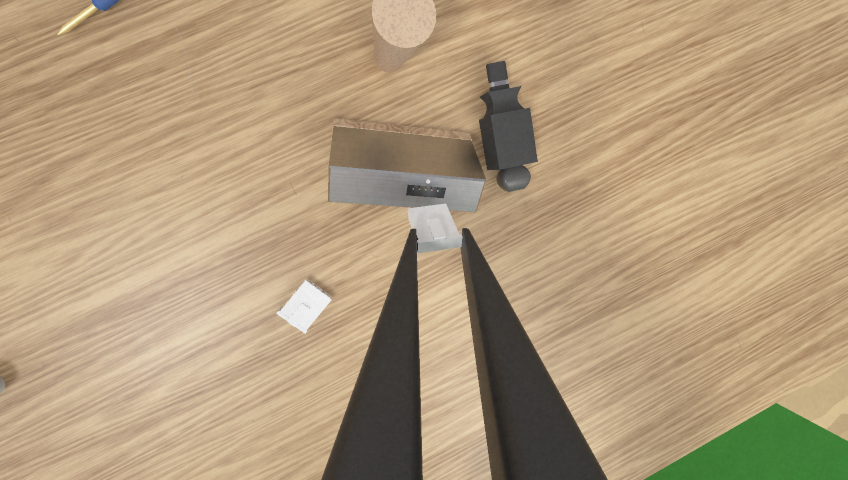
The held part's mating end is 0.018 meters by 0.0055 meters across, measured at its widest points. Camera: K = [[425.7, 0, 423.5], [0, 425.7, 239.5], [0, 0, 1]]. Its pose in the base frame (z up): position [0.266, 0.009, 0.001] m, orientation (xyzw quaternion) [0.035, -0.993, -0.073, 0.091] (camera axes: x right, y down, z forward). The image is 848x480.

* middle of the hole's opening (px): [426, 191]
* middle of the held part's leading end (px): [426, 210]
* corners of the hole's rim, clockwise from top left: [407, 184], [446, 187], [443, 198], [405, 195]
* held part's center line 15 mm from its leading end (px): [434, 230]
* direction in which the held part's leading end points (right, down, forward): [-0.23, -0.66, 0.71]
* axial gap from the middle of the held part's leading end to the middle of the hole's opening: 0.010 m
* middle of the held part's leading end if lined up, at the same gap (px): [428, 203]
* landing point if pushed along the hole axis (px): [424, 197]

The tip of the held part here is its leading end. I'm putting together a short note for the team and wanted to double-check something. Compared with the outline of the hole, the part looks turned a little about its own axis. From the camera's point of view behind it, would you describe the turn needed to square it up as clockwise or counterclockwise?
Clockwise

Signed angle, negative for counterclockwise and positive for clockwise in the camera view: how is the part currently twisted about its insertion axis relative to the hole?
-9°

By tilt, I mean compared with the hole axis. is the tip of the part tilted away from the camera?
no

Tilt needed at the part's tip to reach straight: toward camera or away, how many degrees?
Away, 2°

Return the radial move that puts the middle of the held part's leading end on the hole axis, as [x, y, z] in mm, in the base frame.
[0.0, -3.1, 2.0]

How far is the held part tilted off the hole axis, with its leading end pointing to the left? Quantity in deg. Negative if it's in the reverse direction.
7

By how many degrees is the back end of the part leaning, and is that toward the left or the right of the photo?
7°, toward the right.

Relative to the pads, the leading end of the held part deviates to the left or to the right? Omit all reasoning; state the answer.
left

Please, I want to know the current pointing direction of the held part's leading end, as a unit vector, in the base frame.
[0.13, -0.54, -0.83]

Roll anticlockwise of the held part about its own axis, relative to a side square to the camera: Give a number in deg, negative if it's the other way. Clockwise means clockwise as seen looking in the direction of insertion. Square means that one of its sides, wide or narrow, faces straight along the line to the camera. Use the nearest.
-17

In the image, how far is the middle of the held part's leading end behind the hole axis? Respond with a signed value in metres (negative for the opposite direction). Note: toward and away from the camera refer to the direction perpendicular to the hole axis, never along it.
0.003

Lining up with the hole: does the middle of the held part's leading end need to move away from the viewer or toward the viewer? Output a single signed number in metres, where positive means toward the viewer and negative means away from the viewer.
0.003
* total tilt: 7°
